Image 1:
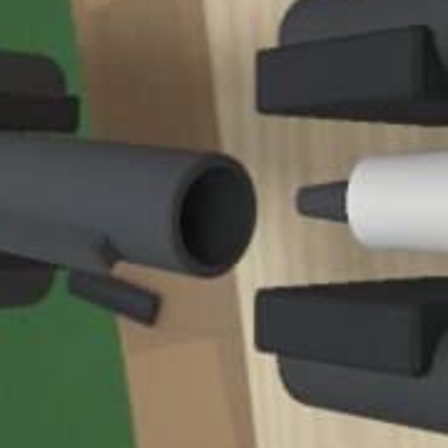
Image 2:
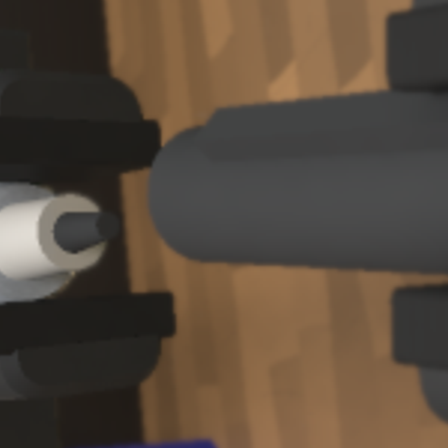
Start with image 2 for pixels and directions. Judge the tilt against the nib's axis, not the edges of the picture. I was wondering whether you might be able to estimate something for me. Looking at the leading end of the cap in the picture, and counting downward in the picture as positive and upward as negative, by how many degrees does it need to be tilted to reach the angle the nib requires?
+6°

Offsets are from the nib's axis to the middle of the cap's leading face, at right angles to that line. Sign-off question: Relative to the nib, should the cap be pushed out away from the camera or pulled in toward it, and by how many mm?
In toward the camera, 3.0 mm

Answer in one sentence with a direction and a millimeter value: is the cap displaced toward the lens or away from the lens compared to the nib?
It is displaced 3.0 mm away from the lens.

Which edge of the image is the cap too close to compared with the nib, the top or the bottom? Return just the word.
top
